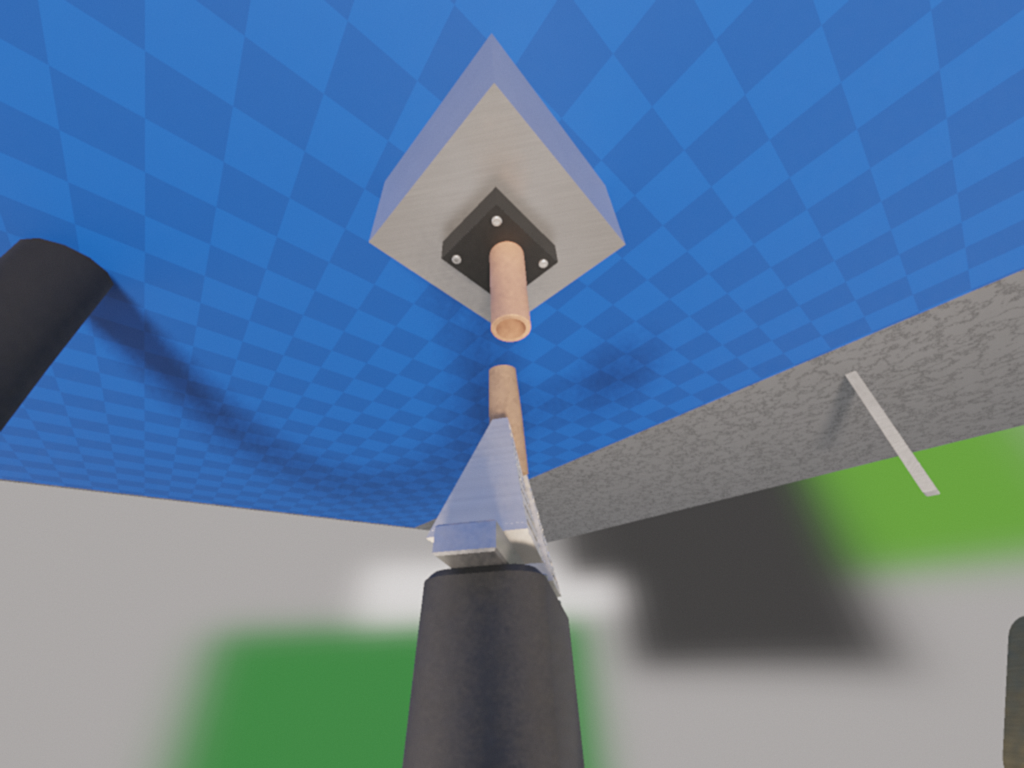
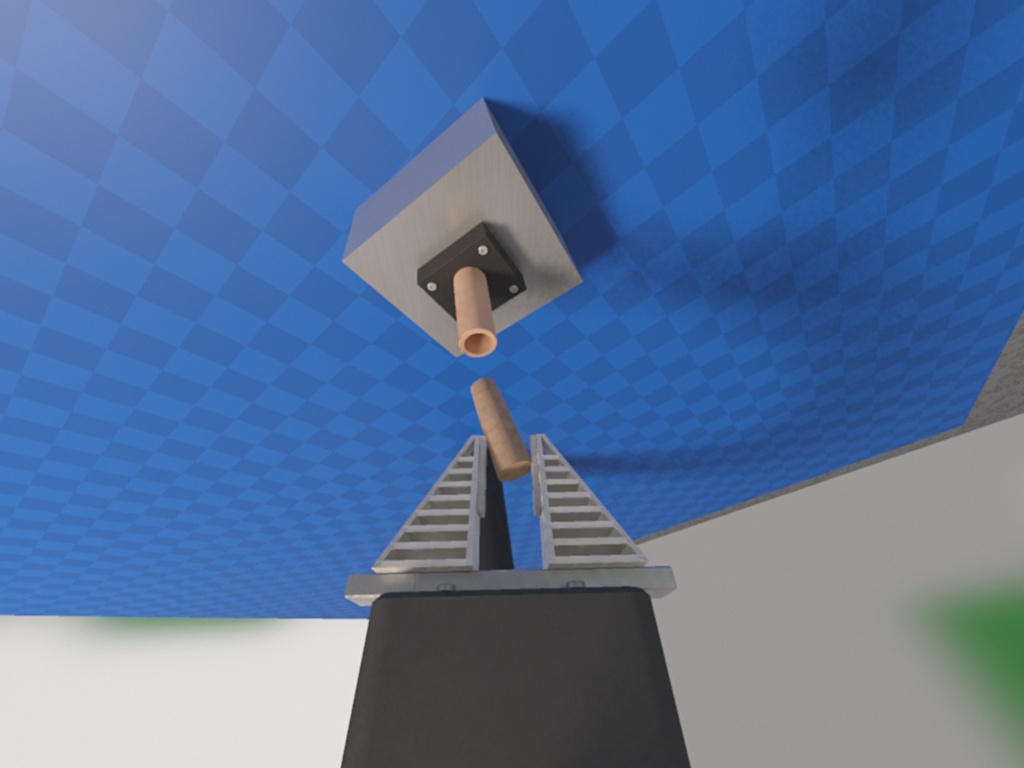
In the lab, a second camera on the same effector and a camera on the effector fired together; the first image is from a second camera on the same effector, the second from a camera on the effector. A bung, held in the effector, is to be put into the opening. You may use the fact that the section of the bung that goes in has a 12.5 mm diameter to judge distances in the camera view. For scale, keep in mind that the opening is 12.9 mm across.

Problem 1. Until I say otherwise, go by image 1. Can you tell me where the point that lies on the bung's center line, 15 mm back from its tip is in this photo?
(504, 406)
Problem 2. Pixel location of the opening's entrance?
(510, 329)
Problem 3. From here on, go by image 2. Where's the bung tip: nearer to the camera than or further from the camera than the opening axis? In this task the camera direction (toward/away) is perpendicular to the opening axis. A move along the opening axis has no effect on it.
further
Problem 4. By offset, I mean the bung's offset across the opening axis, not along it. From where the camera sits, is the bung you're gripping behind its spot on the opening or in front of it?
Behind
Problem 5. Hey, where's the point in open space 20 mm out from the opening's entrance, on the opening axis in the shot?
(482, 376)
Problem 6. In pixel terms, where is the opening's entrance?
(478, 343)
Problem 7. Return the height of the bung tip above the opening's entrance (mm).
21.5 mm
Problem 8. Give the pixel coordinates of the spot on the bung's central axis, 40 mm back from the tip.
(514, 469)
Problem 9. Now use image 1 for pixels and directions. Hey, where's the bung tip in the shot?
(502, 371)
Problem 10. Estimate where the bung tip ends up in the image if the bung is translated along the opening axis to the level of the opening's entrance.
(500, 330)
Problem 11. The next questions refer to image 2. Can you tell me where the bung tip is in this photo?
(483, 386)
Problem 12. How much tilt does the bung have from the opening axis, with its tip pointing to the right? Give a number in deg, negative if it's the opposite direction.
-11
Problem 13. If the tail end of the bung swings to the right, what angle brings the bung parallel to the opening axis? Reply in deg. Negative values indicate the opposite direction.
-11
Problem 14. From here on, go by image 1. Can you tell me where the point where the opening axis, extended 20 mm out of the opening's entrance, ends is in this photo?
(513, 366)
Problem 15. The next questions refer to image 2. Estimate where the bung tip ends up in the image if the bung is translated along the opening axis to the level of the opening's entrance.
(478, 351)
